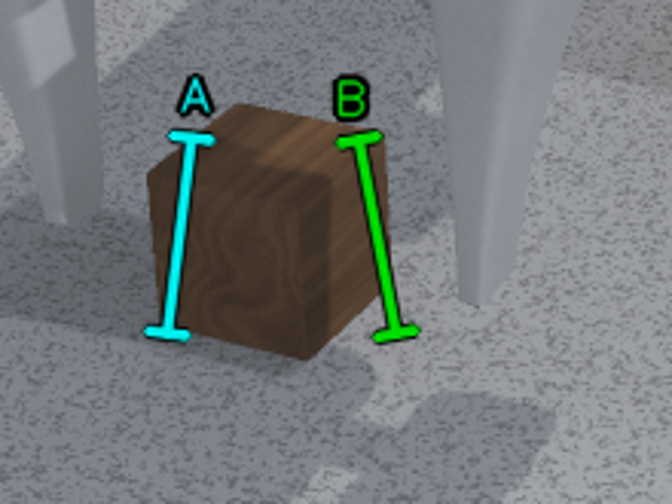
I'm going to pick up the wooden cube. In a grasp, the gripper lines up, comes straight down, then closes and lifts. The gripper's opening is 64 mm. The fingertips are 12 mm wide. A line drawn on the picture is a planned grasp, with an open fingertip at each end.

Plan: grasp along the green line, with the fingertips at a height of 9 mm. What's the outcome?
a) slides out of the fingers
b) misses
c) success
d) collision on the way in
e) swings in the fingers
a
